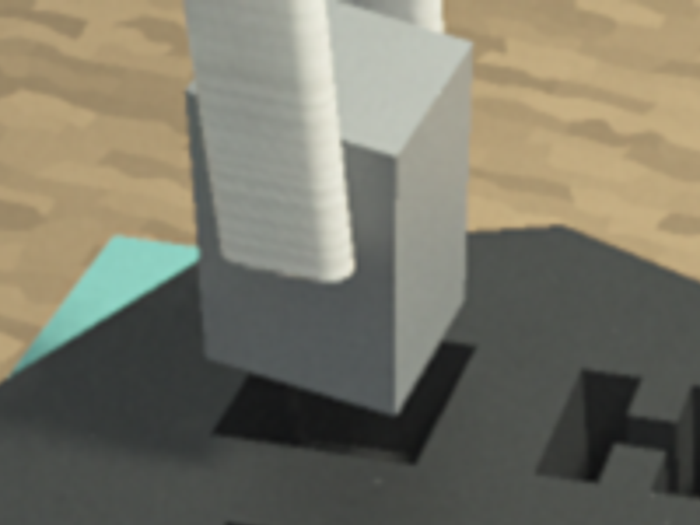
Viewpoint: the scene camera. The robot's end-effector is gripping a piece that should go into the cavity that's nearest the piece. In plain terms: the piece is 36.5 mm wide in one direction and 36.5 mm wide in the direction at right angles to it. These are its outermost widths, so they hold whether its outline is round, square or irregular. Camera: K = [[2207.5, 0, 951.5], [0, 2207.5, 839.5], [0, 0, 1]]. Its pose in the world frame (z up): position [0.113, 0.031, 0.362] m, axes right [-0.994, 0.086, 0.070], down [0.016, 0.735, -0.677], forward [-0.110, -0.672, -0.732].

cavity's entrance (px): [347, 388]
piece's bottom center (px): [338, 328]
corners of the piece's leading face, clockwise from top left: [284, 245], [463, 300], [395, 415], [205, 358]
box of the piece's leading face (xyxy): [205, 245, 463, 415]
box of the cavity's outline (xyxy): [209, 316, 478, 465]
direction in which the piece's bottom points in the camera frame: [-0.20, 0.60, 0.77]
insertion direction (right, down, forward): [-0.07, 0.68, 0.73]
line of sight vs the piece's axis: 49.7 degrees

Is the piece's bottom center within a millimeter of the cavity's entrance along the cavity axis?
no
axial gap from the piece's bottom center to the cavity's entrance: 14 mm
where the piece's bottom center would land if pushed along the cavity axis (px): [348, 390]
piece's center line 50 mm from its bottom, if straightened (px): [300, 85]

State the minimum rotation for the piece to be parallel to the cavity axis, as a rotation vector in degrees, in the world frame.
[5, 7, 0]

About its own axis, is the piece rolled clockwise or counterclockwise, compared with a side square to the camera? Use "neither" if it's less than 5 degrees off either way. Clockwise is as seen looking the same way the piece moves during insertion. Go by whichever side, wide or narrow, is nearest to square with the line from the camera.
clockwise

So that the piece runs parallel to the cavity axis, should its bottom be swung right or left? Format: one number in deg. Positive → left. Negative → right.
-5.9

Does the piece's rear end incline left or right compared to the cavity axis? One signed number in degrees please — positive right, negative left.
5.9

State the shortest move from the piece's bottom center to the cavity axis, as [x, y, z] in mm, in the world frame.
[0.1, -0.4, 0.0]

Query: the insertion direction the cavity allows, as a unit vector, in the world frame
[0.00, 0.00, -1.00]

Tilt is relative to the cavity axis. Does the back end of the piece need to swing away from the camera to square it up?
Yes

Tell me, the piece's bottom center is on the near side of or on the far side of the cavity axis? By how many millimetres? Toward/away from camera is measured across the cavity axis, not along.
0 mm

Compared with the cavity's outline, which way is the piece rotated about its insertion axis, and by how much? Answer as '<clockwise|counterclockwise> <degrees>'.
clockwise 3.3

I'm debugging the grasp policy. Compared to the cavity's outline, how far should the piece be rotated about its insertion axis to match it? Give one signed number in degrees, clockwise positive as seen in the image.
-3.3°
